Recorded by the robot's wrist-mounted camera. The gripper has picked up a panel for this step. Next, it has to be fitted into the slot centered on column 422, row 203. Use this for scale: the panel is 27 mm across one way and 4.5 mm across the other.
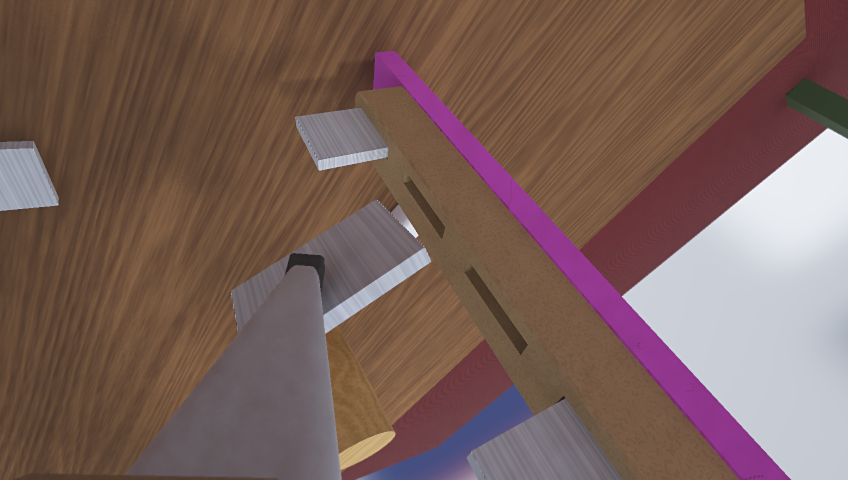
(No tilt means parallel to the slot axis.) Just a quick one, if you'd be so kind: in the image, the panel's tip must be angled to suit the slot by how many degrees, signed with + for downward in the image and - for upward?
+18°
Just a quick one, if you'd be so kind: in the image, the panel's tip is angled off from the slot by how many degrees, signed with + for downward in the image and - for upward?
-18°
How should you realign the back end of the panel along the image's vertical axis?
Tilt it up
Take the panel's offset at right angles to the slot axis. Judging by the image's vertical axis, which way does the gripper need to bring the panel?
Up
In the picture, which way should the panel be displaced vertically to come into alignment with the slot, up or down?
Up
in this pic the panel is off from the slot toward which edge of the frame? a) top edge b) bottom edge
b
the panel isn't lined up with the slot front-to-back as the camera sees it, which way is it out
forward, toward the camera
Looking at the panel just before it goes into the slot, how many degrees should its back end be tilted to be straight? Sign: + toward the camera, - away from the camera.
+12°
